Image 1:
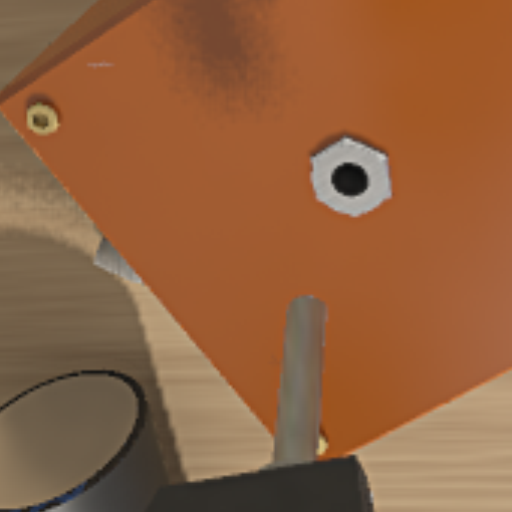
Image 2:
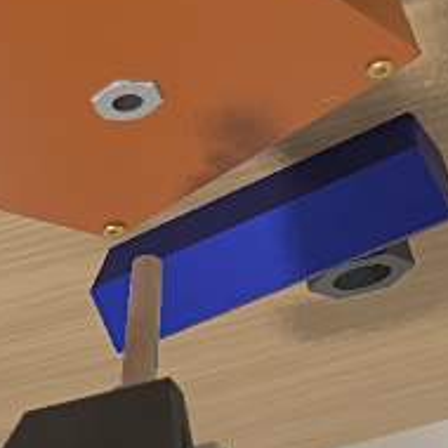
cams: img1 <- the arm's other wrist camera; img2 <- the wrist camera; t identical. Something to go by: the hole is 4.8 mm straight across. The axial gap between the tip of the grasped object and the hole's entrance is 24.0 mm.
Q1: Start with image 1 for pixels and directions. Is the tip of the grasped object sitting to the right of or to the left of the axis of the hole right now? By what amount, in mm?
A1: Left, 0.5 mm

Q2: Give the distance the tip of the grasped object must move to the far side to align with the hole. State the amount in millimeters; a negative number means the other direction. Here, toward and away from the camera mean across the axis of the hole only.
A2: 0.1

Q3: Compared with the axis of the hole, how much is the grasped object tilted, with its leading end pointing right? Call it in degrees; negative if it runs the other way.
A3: -11

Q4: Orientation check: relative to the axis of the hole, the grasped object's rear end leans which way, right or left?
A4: Right

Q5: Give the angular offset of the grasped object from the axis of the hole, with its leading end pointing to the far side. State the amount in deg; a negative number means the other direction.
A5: -14

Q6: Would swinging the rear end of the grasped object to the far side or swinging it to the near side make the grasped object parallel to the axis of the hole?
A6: Near side
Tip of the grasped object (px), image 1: (307, 303)
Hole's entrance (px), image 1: (350, 179)
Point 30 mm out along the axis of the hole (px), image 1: (299, 346)
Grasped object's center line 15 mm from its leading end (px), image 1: (296, 449)
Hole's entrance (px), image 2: (127, 102)
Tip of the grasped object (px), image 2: (148, 261)
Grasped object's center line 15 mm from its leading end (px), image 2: (139, 374)
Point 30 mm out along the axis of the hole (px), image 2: (149, 308)
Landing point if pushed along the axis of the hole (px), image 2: (130, 103)
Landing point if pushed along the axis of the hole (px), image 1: (346, 177)

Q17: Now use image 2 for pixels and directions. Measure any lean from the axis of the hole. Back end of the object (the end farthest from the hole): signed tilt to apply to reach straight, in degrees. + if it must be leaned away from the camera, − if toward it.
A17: 15°

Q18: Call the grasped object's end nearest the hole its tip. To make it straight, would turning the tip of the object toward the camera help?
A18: Yes
